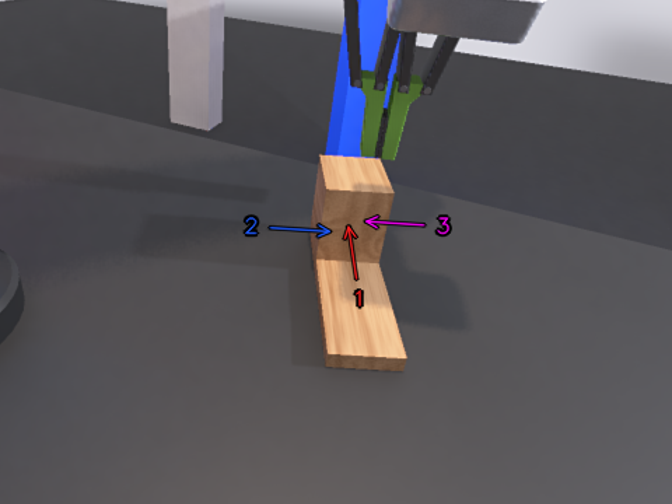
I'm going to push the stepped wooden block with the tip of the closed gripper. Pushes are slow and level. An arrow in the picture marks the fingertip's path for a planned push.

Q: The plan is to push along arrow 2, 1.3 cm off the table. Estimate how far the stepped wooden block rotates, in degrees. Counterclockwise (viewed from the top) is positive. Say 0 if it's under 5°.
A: -23
